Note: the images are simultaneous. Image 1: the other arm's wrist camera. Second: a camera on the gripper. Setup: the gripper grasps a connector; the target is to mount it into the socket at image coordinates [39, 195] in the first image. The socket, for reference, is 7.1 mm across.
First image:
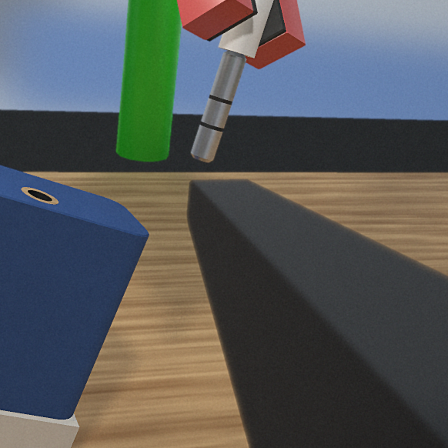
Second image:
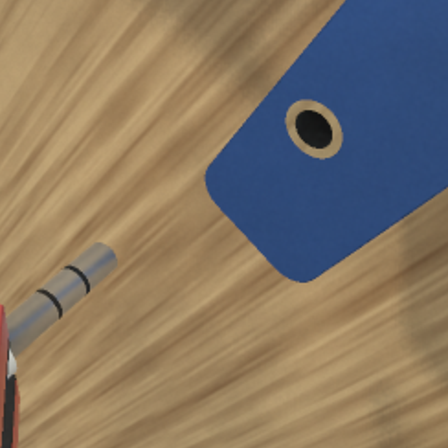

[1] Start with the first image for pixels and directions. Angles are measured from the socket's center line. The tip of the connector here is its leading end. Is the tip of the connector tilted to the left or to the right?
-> The tip is tilted to the right.
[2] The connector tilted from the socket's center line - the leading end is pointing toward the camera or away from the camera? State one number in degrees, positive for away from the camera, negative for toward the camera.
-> 1
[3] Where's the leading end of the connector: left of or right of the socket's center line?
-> Right
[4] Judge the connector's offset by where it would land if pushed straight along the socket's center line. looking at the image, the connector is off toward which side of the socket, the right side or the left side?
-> the right side
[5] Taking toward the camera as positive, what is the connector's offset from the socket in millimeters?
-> -5.7 mm
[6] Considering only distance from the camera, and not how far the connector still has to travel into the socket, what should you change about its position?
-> Move it closer to the camera
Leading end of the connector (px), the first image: [200, 159]
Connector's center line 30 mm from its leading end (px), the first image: [236, 52]
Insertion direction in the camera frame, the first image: [-0.37, 0.92, 0.14]
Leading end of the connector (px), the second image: [107, 253]
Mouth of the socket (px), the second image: [313, 129]
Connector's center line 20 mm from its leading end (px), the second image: [35, 315]
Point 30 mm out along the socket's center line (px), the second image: [210, 219]
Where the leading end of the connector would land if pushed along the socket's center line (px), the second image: [187, 188]
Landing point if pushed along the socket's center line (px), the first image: [165, 242]
